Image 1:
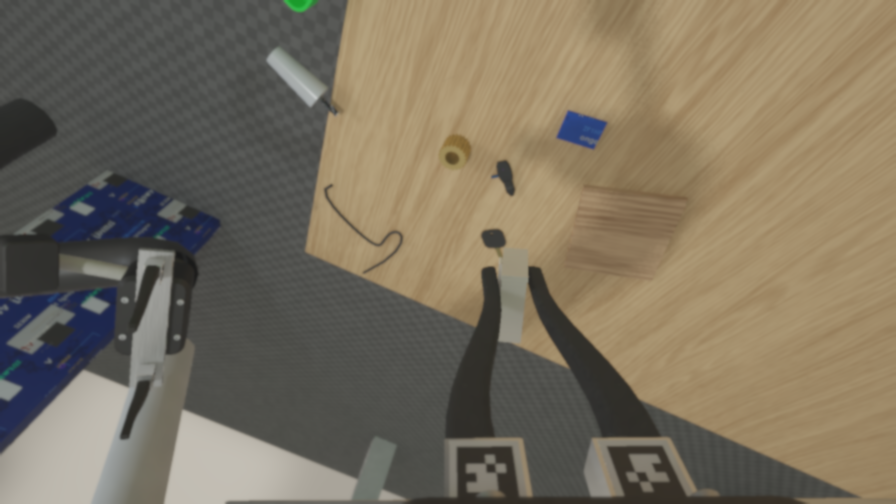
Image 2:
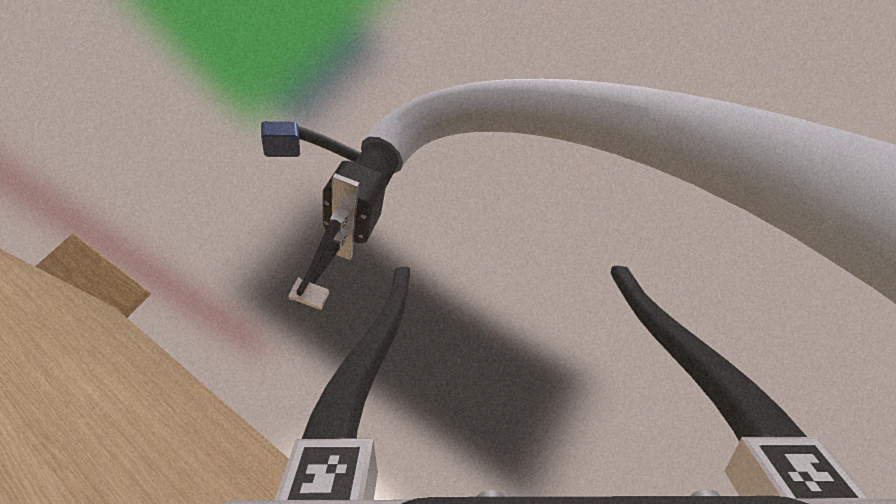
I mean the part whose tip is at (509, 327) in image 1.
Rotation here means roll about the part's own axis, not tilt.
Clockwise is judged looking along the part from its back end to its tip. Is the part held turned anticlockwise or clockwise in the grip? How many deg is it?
9 degrees clockwise

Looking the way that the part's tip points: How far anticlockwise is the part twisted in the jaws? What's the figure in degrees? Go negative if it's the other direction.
-9

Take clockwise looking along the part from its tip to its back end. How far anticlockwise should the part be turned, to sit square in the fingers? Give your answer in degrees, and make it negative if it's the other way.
-9
